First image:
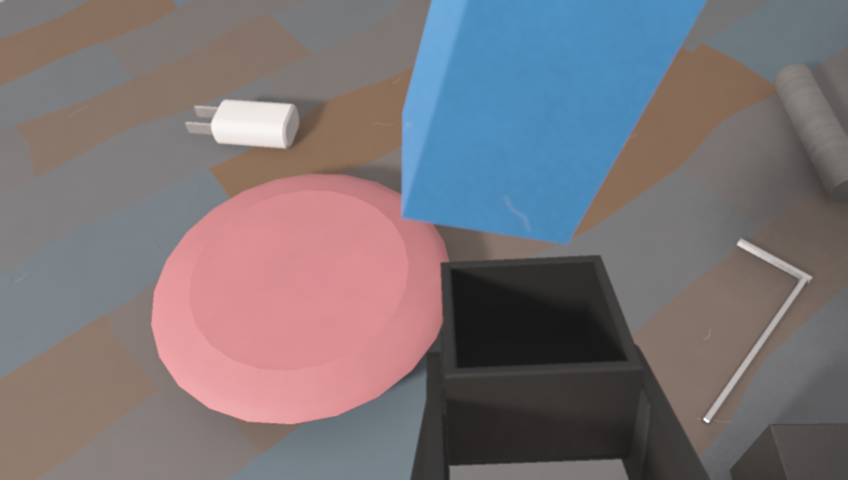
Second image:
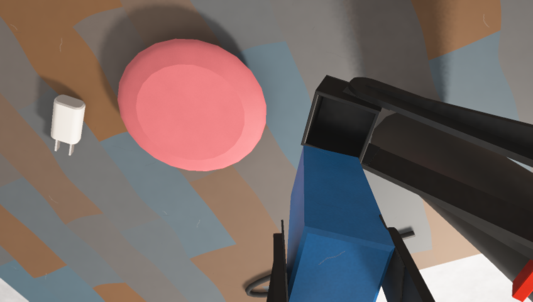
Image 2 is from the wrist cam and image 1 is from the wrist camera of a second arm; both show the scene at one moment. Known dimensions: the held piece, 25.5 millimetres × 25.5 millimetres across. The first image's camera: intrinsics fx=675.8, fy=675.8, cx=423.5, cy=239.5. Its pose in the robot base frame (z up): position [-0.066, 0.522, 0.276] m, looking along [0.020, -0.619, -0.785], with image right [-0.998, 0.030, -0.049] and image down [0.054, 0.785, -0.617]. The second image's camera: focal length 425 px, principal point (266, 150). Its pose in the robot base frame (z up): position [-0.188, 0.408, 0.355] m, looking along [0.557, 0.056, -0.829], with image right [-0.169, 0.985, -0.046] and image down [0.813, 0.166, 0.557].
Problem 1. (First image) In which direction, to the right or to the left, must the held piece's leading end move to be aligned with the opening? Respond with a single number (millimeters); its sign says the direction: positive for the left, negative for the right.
-9.4

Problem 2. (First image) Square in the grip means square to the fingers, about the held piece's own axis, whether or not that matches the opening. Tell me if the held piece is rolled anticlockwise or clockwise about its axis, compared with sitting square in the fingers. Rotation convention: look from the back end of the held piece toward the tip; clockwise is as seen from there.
clockwise

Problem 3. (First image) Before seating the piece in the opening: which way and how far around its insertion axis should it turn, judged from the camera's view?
clockwise 2°

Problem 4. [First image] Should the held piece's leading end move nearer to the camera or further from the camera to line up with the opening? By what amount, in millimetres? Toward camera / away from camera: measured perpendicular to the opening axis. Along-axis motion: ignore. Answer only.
further, 3.4 mm

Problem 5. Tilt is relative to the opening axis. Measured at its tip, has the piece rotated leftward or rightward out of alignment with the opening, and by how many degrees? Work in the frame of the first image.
Leftward, 18°

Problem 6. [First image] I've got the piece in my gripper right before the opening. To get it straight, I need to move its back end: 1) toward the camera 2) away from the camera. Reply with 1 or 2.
2

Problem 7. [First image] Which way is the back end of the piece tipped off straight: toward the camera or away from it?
The back end is tipped toward the camera.

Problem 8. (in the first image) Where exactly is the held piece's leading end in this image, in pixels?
(477, 180)

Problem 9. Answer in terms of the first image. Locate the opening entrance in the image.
(530, 308)

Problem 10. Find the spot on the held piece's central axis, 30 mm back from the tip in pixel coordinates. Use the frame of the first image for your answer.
(544, 10)

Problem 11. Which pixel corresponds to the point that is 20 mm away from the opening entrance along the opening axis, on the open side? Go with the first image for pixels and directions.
(534, 217)

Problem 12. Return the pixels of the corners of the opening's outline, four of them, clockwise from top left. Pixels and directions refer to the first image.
(450, 266), (592, 260), (628, 359), (456, 366)

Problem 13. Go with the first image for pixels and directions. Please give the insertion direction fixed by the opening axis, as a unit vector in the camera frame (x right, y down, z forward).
[0.06, 0.83, 0.55]

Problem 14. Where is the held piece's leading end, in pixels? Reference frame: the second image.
(323, 176)

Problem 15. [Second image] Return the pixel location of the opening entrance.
(338, 129)

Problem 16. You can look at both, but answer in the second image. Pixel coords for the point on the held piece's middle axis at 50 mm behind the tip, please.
(330, 224)

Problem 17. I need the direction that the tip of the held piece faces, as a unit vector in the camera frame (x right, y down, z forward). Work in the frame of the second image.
[0.08, -0.29, 0.95]

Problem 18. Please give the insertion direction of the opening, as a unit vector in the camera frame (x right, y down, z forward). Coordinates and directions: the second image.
[0.35, -0.48, 0.80]

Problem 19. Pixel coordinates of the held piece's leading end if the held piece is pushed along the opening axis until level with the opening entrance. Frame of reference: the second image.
(337, 146)

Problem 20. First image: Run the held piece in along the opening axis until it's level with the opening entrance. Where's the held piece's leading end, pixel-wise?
(479, 318)

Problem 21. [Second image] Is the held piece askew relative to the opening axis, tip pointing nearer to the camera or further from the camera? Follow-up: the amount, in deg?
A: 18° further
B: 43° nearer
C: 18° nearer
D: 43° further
A

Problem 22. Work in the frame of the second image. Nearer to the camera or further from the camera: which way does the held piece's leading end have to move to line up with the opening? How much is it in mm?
nearer, 9.4 mm

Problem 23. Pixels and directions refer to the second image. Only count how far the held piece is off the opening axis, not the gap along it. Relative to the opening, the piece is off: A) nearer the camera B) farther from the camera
B
